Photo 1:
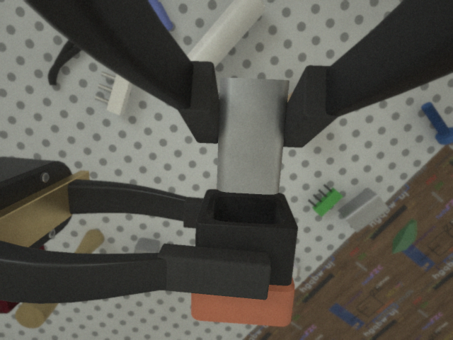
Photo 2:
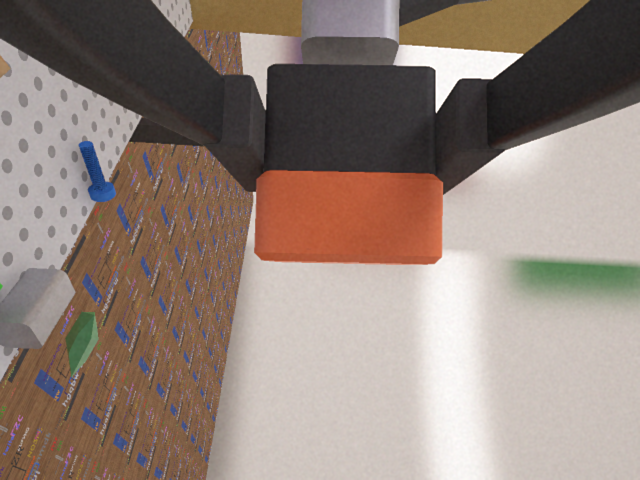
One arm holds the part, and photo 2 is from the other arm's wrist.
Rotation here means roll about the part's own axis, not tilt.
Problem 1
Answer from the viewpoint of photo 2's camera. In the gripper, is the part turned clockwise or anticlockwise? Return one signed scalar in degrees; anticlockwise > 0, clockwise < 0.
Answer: 0
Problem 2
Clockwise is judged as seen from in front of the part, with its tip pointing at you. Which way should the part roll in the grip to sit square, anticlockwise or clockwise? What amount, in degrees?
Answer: 0°
